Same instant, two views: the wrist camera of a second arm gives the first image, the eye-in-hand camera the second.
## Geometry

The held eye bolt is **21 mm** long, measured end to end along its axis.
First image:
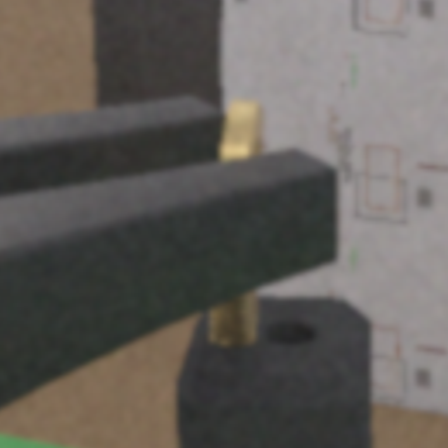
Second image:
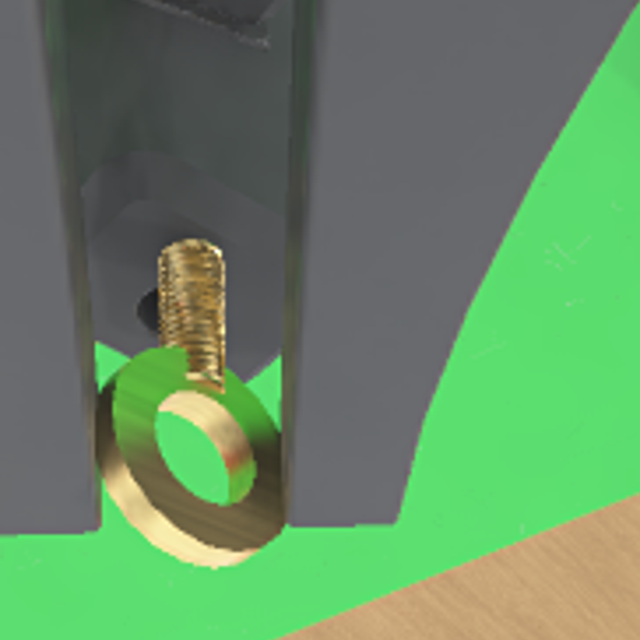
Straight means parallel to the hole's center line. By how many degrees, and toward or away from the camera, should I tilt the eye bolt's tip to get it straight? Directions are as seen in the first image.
2 degrees, away from the camera.
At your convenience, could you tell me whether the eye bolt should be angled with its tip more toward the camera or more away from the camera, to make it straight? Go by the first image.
Away
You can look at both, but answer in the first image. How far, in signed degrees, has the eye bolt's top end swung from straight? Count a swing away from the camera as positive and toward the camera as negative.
+2°
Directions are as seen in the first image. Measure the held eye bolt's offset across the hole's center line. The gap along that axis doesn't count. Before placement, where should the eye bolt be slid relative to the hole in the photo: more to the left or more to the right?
It should be slid more to the right.
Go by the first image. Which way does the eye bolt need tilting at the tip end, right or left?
Right
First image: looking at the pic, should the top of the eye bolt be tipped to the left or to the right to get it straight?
left
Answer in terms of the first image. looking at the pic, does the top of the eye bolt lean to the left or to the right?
right
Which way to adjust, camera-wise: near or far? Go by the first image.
Far.
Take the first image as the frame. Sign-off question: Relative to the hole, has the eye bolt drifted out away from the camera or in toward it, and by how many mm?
In toward the camera, 1.7 mm
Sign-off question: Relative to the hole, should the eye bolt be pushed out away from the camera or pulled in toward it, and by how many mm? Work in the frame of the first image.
Out away from the camera, 1.7 mm
